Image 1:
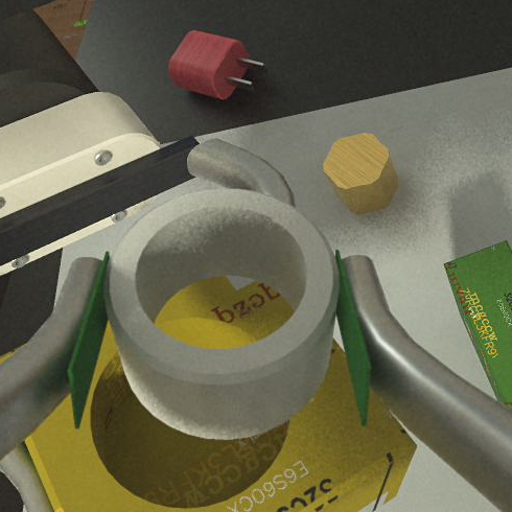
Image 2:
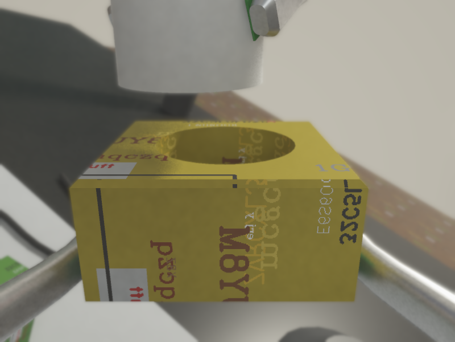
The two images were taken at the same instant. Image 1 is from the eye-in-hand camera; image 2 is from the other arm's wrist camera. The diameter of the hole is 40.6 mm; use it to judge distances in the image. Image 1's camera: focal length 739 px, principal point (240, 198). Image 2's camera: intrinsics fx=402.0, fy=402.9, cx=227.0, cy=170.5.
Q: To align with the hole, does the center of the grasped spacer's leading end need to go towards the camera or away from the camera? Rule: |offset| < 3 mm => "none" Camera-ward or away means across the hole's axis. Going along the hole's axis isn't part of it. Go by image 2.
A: none

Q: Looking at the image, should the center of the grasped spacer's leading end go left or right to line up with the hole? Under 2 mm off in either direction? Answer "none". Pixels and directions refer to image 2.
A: Right

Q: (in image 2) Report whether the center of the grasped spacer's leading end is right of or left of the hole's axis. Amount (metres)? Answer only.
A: Left, 0.009 m

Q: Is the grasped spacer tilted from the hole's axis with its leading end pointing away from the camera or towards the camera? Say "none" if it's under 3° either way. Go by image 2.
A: none
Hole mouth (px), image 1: (190, 404)
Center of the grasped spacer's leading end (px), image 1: (226, 338)
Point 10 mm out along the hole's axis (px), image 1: (186, 382)
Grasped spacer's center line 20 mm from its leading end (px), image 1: (221, 277)
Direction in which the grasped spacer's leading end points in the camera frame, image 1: [0.02, 0.65, 0.76]
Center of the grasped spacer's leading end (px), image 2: (191, 81)
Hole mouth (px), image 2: (225, 142)
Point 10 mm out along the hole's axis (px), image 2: (225, 108)
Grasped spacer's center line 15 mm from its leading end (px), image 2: (189, 23)
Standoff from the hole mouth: 0.018 m
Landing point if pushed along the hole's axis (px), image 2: (193, 142)
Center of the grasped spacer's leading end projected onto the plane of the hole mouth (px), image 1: (229, 380)
